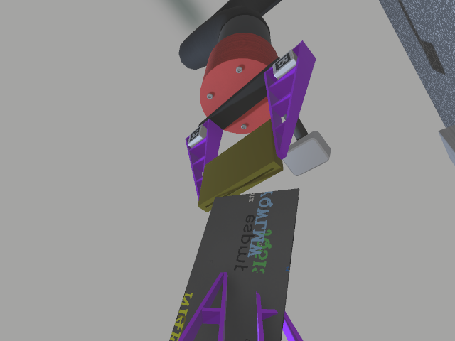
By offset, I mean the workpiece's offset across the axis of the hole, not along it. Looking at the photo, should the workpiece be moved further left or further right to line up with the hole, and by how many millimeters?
Further left, 9 mm

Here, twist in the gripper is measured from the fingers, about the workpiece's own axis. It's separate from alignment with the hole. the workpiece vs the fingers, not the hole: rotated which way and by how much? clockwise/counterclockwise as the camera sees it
counterclockwise, 32°

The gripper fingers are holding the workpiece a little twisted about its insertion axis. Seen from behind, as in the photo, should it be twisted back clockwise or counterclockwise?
Clockwise

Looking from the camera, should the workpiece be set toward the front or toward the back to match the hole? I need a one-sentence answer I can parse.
It should be set toward the back.

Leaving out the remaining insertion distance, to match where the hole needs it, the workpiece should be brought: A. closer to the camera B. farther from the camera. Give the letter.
B

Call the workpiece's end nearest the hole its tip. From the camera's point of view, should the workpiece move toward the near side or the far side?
Toward the far side.

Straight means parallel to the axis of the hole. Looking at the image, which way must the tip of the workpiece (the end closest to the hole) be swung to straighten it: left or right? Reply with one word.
left

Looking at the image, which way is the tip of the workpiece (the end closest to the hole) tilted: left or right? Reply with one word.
right

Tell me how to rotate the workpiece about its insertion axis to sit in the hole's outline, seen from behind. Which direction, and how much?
Counterclockwise, 12 degrees

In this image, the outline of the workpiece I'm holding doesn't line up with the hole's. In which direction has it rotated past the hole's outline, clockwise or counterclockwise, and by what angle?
Clockwise, 12°.

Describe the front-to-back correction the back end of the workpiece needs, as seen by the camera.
Leaning toward the camera

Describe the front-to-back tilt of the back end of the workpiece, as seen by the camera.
Leaning away from the camera
